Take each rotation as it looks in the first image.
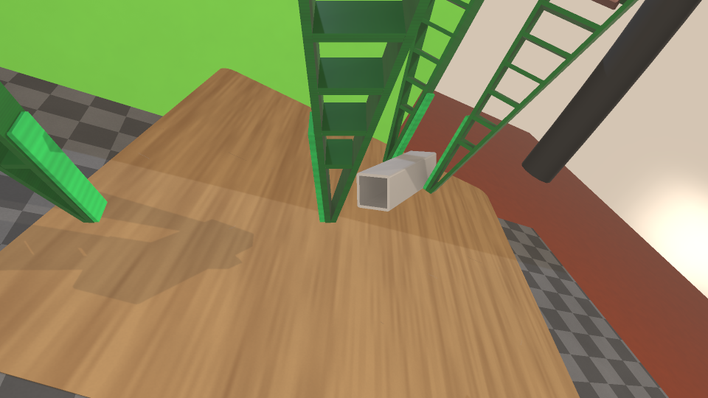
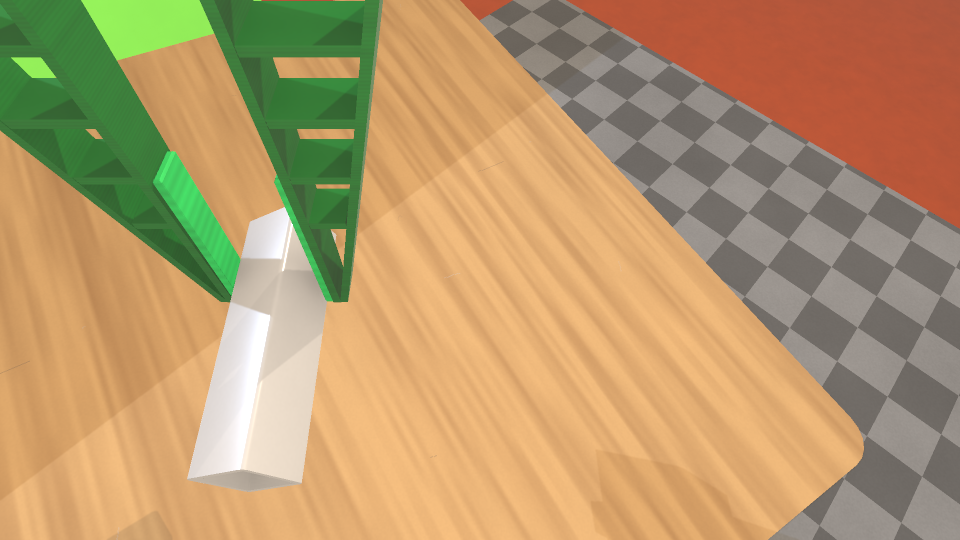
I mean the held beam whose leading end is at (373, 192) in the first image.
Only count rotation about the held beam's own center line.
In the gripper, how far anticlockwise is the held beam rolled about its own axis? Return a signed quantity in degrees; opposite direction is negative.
28
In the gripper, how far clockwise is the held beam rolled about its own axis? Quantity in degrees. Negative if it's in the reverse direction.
-28
